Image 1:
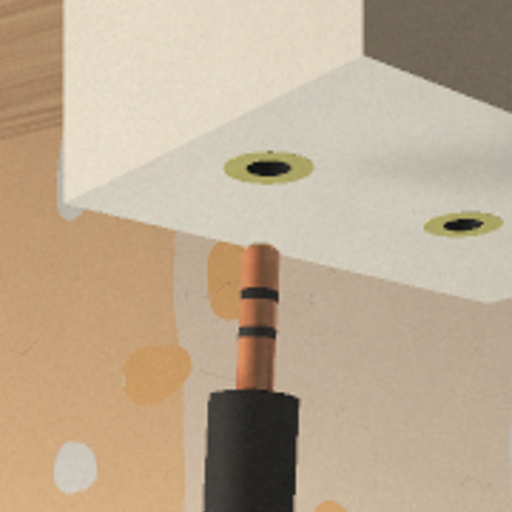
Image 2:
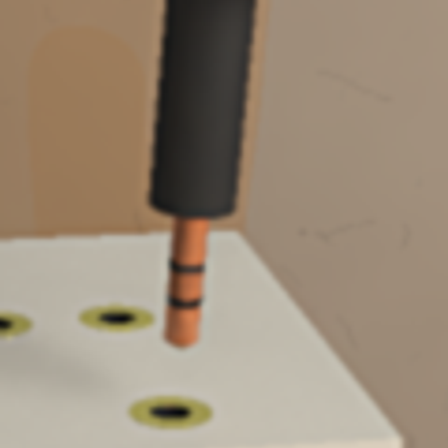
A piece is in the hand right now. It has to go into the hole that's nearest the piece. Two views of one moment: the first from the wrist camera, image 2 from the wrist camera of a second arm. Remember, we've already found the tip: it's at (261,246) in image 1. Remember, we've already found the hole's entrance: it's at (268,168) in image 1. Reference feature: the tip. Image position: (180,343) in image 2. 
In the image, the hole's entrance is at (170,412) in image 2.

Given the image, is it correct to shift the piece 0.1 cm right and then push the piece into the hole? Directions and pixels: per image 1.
No. Tilt the piece's tail end 3 degrees right, pivoting on its tip. Then make that move, and push it straight in.
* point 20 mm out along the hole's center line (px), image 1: (269,384)
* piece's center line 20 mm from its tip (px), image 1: (250,462)
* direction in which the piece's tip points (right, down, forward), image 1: [0.05, -1.00, 0.03]
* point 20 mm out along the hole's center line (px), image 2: (178,215)
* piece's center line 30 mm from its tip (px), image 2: (207,40)
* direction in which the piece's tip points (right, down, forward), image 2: [-0.13, 0.88, 0.45]
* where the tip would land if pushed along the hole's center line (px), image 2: (177,413)
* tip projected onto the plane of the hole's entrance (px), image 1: (261,169)

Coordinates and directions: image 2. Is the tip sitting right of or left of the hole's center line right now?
right

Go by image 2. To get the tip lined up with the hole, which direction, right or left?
left
